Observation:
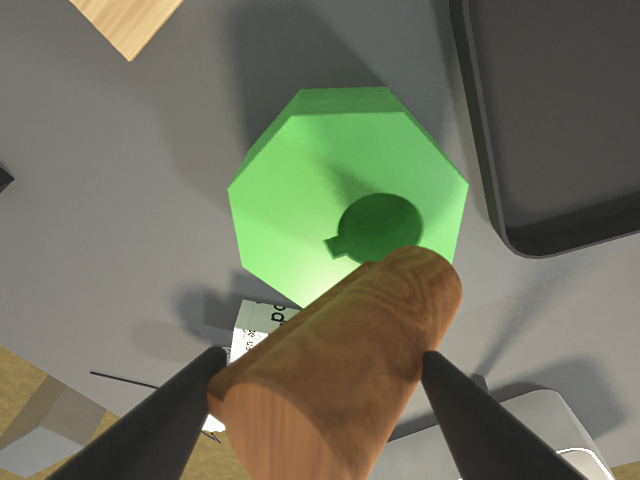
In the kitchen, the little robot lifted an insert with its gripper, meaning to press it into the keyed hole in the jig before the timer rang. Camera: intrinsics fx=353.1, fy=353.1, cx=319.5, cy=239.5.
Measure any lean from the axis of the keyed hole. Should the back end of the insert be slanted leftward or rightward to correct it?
It should be slanted rightward.
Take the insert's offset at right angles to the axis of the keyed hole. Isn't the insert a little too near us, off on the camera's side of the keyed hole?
No
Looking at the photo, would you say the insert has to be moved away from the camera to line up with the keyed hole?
No
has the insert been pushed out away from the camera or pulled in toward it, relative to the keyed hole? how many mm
pushed out away from the camera, 21.7 mm
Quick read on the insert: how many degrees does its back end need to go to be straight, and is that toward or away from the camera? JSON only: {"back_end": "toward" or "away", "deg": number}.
{"back_end": "away", "deg": 23}
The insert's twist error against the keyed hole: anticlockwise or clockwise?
The twist error is clockwise.
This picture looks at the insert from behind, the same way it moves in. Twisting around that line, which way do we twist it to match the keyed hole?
Counterclockwise.
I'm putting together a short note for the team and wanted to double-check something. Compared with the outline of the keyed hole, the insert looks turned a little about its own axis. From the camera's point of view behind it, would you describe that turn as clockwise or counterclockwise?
Clockwise
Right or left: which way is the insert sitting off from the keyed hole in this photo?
right
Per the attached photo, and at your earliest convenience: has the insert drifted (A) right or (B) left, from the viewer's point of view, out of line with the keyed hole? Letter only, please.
A
